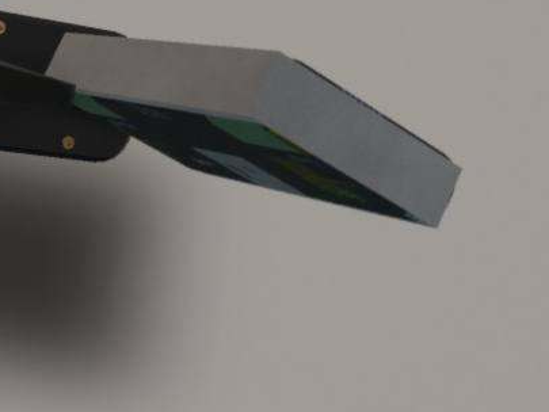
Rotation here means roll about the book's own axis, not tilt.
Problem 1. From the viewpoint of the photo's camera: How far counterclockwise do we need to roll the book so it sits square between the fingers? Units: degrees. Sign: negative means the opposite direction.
19
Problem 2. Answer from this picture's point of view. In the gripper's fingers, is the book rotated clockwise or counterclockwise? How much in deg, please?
19° clockwise
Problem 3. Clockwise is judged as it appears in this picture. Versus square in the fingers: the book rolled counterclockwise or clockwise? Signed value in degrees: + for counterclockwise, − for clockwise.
-19
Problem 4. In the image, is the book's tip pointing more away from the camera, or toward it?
toward
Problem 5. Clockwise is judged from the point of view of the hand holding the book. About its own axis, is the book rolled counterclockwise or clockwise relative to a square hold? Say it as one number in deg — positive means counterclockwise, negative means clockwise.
19
